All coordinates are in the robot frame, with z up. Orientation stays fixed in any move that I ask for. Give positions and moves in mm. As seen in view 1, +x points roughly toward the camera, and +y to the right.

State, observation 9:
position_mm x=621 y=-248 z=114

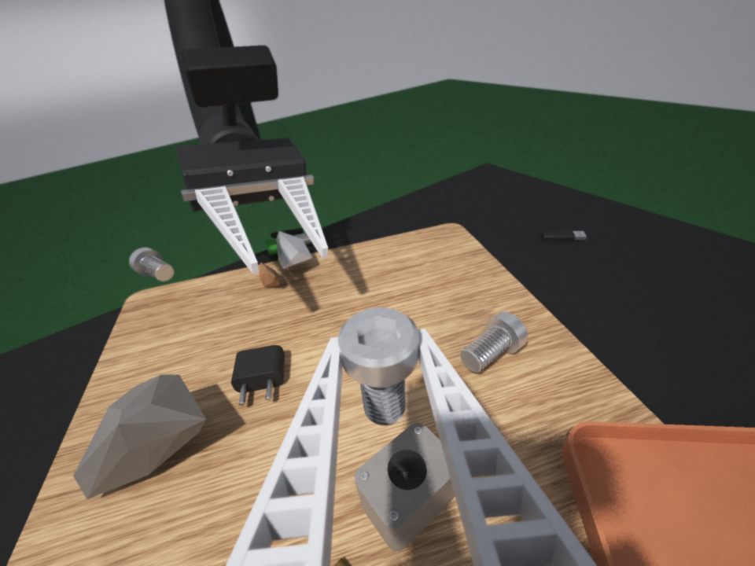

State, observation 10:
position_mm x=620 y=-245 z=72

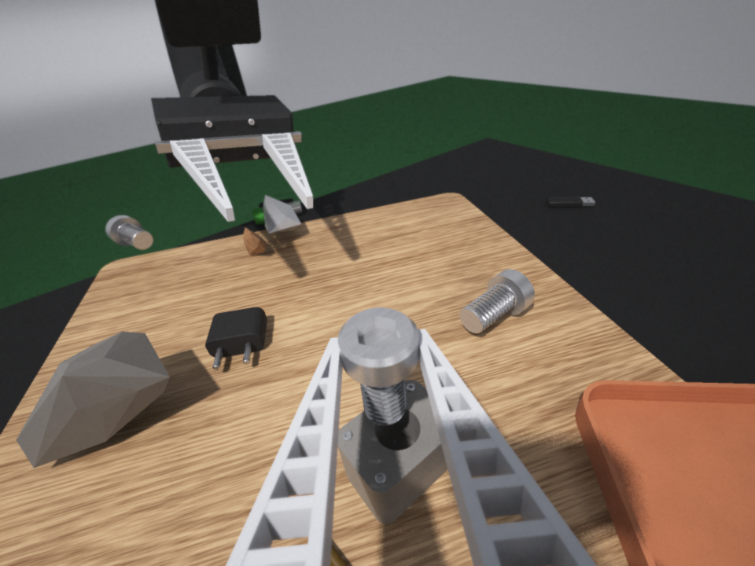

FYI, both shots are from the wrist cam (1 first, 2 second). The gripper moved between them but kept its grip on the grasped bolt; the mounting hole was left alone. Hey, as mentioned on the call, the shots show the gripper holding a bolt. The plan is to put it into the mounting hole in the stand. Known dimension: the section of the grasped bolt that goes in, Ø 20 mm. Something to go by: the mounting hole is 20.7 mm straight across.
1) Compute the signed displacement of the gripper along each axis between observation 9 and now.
x=-1 y=3 z=-42
